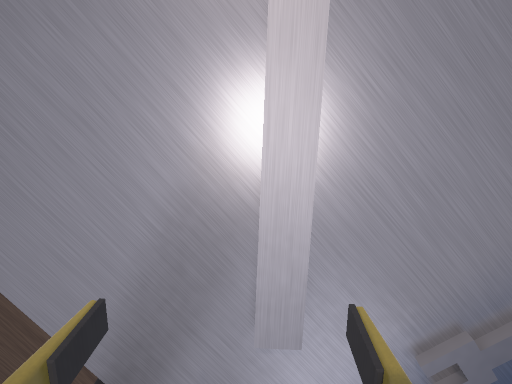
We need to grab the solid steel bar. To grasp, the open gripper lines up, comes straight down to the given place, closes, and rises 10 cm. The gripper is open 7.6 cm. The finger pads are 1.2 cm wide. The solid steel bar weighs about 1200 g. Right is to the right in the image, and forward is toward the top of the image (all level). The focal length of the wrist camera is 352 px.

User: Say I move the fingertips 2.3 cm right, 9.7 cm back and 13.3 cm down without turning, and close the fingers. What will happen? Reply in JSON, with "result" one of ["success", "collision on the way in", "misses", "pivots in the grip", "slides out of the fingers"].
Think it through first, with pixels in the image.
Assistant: Open fingertips: (227, 325) and (328, 327)
Their height above the table: 0.8 cm
Way in: clear.
The fingers overlap it by 1.0 cm from their tips.
Width at the pads: 3.4 cm
Once gripped, the pads press on it head-on.
Weight: about 1200 g
Center of mass: (286, 189), 10.6 cm horizontally from the middle of where it's gripped
That's more twist than the pads can resist.
Answer: {"result": "pivots in the grip"}
